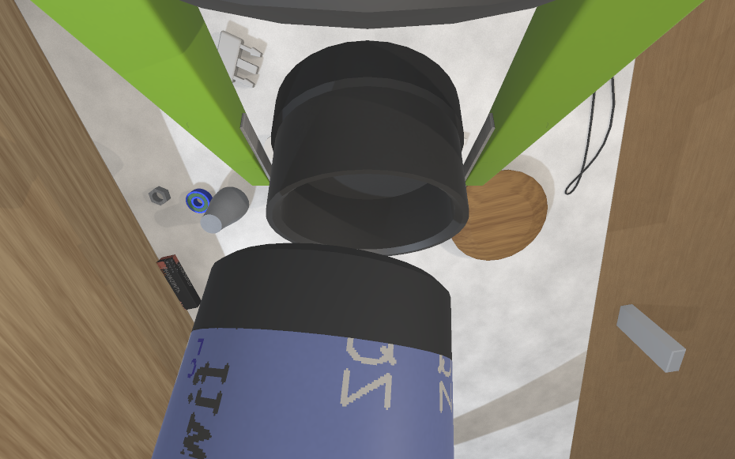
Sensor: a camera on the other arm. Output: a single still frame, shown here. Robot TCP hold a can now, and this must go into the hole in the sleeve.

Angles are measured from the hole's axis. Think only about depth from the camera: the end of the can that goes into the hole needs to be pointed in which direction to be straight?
Toward the camera
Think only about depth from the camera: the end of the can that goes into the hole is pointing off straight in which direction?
Away from the camera
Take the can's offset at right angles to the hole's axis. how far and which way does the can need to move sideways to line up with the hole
8.8 mm right
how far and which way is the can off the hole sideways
8.8 mm left
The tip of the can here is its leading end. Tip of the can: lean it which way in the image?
Left
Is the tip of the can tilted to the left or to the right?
The tip is tilted to the right.
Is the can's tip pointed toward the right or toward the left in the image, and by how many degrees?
Toward the right, 5.4°
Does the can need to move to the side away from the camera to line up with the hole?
Yes
